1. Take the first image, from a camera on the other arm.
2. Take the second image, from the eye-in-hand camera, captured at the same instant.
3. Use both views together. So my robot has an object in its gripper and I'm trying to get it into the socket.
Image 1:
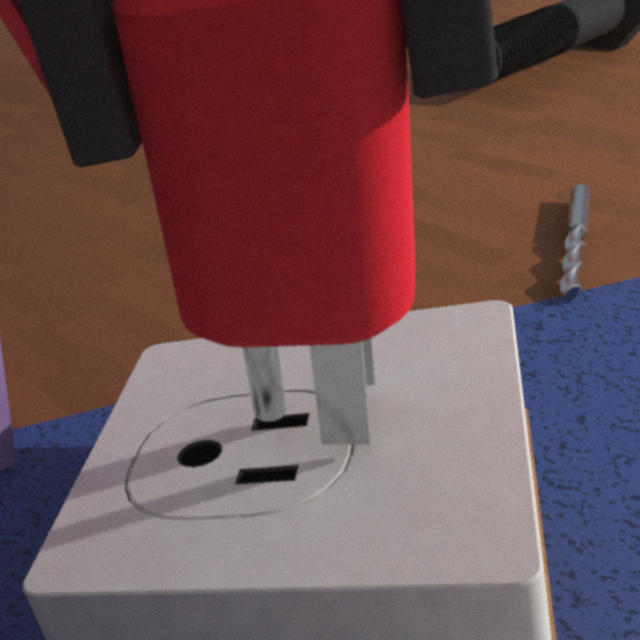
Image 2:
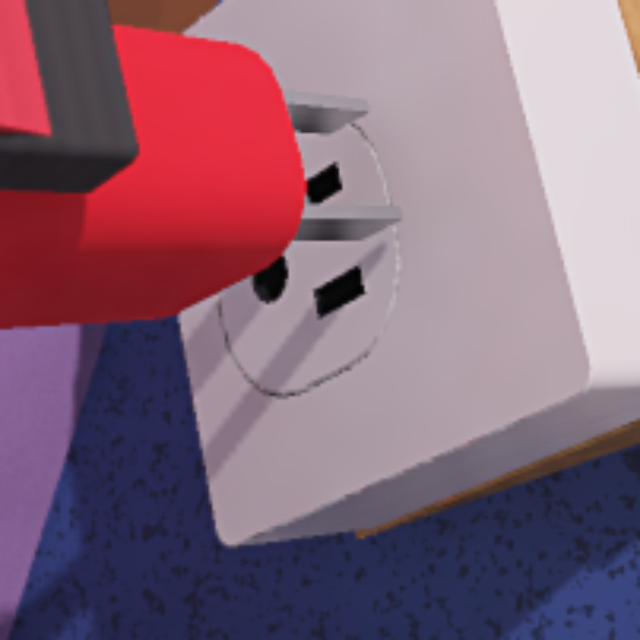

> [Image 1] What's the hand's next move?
Tilt the object's back end 4° left and 8° to the far side, pivoting on its tip. Move the object 11.3 mm left and 0.8 mm to the near side. Then push it straight in.
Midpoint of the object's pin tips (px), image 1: (312, 412)
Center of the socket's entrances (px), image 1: (238, 450)
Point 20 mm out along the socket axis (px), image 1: (203, 328)
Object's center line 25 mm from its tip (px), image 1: (292, 259)
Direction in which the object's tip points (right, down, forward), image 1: [0.21, 0.78, 0.58]
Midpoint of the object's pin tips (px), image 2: (333, 187)
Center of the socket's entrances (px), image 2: (300, 256)
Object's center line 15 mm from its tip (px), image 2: (233, 184)
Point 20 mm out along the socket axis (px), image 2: (147, 247)
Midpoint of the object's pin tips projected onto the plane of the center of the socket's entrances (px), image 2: (351, 189)
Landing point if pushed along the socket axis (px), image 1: (315, 427)
